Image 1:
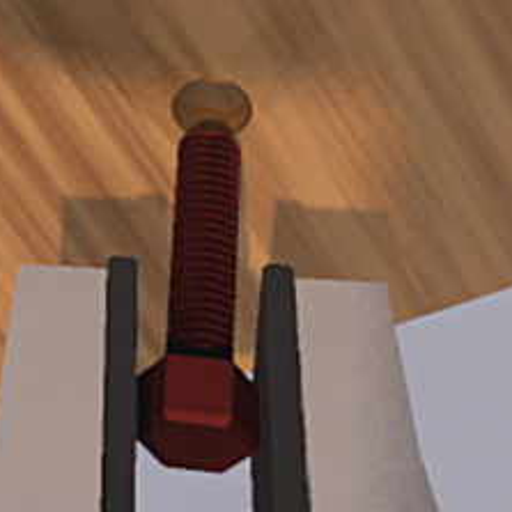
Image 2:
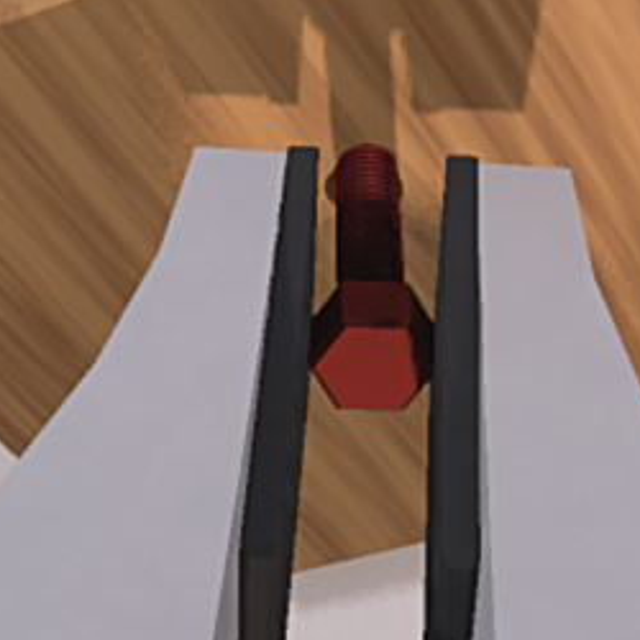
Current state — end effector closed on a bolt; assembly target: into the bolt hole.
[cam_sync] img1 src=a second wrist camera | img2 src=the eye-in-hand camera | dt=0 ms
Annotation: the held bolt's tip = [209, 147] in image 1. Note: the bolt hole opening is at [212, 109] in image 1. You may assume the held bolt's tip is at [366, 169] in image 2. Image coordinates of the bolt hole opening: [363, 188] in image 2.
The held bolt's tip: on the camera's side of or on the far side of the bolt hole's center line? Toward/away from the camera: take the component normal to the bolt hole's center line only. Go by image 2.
camera's side
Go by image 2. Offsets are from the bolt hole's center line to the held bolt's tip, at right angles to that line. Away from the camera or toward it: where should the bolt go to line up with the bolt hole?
Away from it
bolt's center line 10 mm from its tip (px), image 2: [370, 266]
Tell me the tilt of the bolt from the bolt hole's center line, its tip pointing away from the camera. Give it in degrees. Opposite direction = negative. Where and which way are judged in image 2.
+14
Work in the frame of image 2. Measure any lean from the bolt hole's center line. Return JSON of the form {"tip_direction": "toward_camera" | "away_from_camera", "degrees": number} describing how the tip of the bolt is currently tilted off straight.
{"tip_direction": "away_from_camera", "degrees": 14}
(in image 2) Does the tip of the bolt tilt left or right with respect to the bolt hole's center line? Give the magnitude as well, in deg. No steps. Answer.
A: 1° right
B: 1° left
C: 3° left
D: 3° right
C
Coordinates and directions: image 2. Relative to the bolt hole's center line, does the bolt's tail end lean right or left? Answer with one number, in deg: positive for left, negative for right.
-3
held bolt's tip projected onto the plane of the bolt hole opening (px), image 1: [208, 140]
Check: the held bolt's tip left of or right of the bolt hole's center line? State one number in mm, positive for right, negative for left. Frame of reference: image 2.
0
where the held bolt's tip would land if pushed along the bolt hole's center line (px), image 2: [367, 161]
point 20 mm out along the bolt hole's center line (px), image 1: [222, 365]
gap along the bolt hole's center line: 1 mm
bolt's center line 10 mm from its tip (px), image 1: [202, 294]
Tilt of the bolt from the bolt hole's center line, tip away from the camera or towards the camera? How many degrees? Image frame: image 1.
14° towards
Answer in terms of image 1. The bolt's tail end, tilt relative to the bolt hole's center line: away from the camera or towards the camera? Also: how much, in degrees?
14° away
